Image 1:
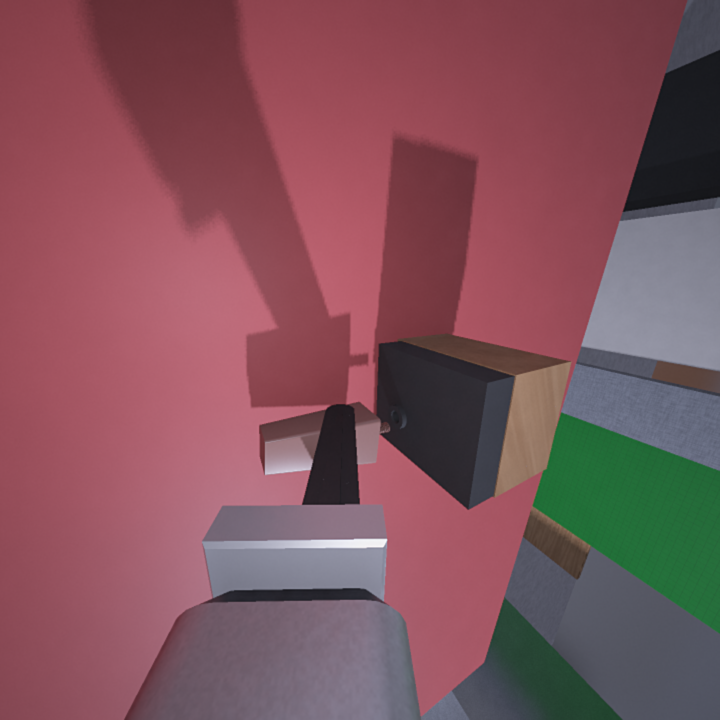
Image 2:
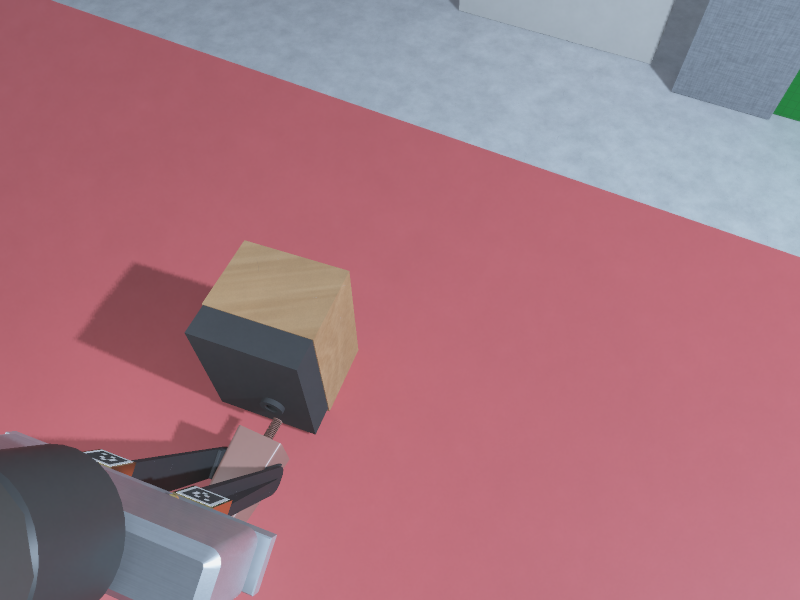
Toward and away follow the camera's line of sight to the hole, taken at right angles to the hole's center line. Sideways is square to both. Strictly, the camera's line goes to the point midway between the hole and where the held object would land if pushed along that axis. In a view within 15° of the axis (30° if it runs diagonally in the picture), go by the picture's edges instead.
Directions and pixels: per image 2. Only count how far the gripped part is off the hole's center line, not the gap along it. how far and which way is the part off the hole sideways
6.5 mm right
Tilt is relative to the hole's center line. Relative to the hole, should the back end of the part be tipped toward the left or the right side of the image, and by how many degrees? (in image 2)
Toward the right side, 3 degrees
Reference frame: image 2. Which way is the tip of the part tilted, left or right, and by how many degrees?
Right, 3 degrees
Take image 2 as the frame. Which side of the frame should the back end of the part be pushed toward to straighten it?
Right
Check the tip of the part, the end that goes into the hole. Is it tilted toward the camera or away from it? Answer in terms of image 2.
Toward the camera
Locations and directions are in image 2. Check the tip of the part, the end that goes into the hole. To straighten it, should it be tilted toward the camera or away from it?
Away from it
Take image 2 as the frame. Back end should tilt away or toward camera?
toward
